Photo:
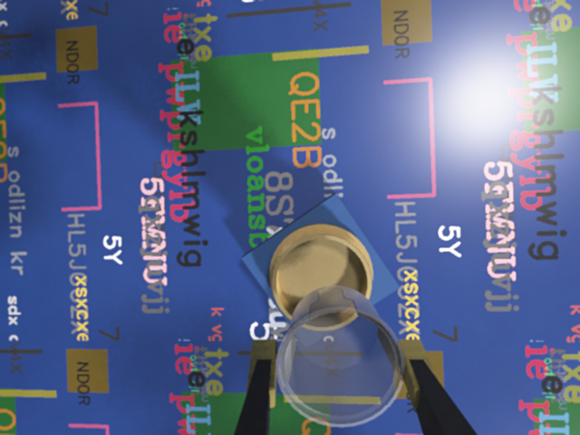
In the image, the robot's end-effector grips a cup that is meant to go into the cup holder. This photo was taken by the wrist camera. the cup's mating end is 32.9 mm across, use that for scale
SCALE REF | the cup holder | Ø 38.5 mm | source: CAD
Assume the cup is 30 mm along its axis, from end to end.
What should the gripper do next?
Shift the cup 3 mm left and 10 mm closer to the camera. Then guide it straight in.
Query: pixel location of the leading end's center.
(335, 328)
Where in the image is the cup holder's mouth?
(321, 283)
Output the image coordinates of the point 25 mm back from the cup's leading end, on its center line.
(339, 360)
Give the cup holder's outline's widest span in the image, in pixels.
91 px
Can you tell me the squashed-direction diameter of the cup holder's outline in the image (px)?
88 px
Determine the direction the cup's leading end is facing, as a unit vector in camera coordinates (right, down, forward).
[0.05, -0.16, 0.99]
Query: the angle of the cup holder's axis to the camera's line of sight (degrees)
16.5°
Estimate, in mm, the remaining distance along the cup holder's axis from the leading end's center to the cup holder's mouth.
26 mm
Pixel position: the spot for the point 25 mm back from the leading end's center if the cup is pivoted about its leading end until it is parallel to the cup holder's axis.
(339, 359)
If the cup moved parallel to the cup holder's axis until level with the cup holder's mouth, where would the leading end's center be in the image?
(331, 305)
